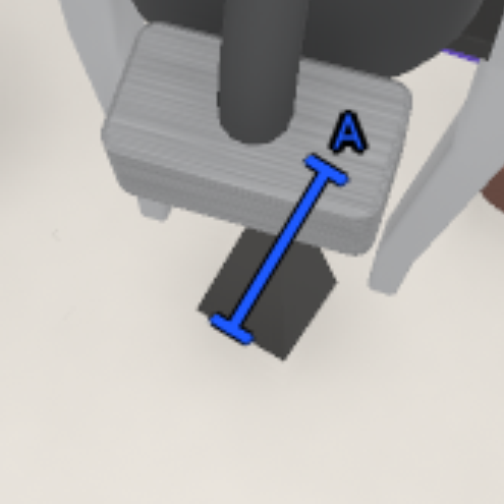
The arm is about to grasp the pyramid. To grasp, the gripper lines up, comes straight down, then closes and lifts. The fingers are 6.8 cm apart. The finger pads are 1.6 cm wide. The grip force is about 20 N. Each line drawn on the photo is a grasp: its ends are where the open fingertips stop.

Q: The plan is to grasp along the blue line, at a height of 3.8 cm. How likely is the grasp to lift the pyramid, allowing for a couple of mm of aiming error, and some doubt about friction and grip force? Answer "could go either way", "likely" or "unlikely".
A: likely
